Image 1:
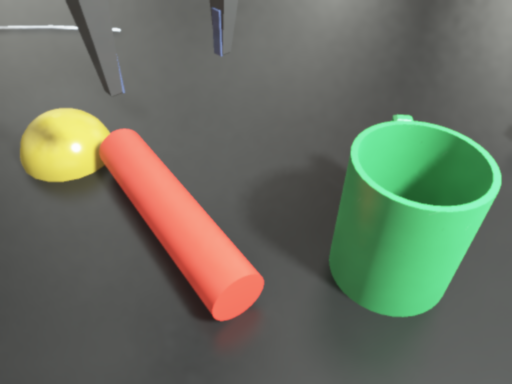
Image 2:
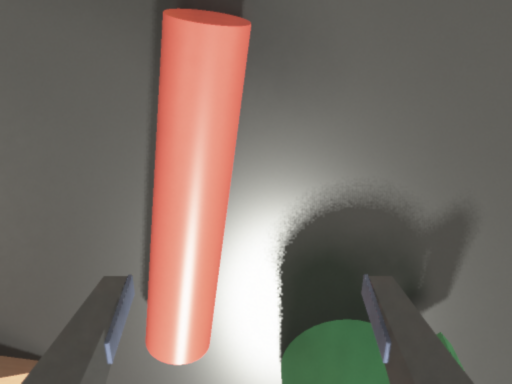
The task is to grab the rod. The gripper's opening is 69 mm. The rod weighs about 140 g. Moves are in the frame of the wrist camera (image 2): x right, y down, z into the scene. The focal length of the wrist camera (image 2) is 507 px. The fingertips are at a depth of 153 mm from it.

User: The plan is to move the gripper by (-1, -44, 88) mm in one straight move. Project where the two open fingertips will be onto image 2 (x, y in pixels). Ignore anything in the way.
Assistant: (176, 156) and (321, 157)

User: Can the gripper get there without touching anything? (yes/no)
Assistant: no

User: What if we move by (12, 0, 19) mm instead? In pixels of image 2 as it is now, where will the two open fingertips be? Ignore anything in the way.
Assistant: (182, 273) and (385, 273)

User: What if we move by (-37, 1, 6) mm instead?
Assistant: (19, 285) and (241, 285)

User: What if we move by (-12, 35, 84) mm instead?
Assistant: (151, 325) and (299, 325)

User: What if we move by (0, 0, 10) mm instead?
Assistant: (141, 278) and (356, 278)

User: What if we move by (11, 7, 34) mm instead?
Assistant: (186, 285) and (372, 285)

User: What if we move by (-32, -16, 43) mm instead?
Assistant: (76, 221) and (255, 221)

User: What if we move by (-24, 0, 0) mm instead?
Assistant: (54, 283) and (283, 283)

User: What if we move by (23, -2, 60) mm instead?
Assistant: (222, 252) and (385, 252)
